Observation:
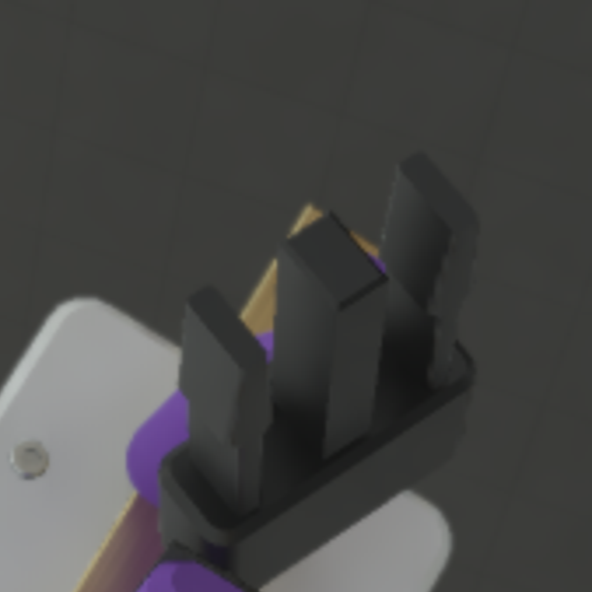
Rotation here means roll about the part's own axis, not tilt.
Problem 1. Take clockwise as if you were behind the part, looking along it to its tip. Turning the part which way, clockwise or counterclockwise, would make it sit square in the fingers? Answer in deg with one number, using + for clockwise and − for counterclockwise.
26
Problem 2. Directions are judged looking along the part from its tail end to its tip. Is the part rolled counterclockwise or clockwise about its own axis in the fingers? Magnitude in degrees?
counterclockwise, 26 deg
